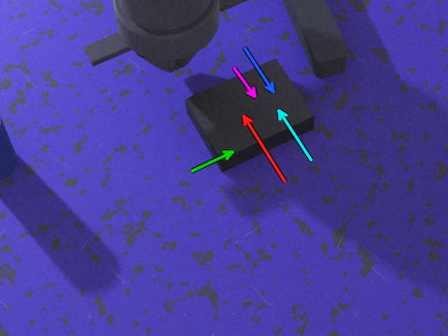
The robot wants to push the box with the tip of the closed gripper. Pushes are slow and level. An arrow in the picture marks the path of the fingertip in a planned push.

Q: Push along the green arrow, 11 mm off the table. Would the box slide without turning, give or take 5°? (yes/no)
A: no
